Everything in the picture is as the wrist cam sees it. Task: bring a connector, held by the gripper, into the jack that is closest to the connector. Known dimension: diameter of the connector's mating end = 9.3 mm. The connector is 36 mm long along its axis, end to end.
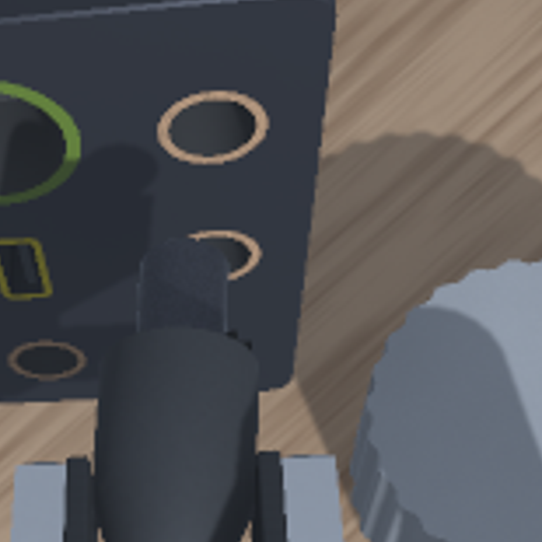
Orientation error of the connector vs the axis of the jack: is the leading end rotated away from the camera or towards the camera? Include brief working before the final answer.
Leading end at (184, 256)
30 mm back along its center line: (171, 514)
If it were straight, that would be at (189, 523)
The difference has a component of 7.6 px towards the camera
At about 3.61 px/mm, that's 7.6 / 3.61 = 2.1 mm
Its back end leans asin(2.1 / 30) = 4° that way, so its leading end points away from the camera
Final answer: away
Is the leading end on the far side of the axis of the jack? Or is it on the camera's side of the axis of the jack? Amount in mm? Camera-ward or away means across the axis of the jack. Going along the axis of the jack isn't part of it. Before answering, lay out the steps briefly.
Leading end at (184, 256), jack at (212, 128)
Gap along the axis ≈ 18.7 mm
Pushed straight in, it lands at (181, 108)
Its miss has a component of 22.8 px towards the camera
Scale that way ≈ 5.99 px/mm
Offset = 22.8 / 5.99 = 3.8 mm
Final answer: camera's side, 3.8 mm
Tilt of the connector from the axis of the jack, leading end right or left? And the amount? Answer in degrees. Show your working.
Leading end at (184, 256)
30 mm back along its center line: (171, 514)
If it were straight, that would be at (189, 523)
The difference has a component of 17.4 px left
At about 10.3 px/mm, that's 17.4 / 10.3 = 1.7 mm
Its back end leans asin(1.7 / 30) = 3° that way, so its leading end points right
Final answer: right, 3°
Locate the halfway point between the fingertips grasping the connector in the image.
(173, 493)
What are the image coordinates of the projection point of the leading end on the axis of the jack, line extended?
(216, 274)
